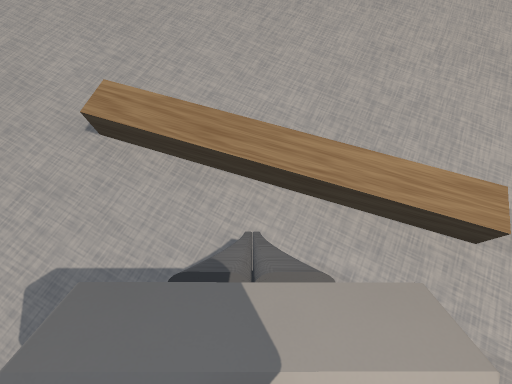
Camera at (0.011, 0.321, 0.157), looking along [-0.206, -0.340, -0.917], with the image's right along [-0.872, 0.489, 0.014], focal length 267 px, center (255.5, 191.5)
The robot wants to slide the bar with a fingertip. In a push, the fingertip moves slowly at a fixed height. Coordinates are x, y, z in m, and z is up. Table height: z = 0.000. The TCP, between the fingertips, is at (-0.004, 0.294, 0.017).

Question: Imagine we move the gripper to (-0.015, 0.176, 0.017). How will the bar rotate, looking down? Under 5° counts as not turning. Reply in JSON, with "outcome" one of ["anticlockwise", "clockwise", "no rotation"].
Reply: {"outcome": "clockwise"}

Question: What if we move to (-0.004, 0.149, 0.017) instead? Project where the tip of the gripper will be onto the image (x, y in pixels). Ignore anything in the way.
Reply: (153, 65)

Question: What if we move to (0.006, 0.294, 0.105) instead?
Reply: (210, 176)
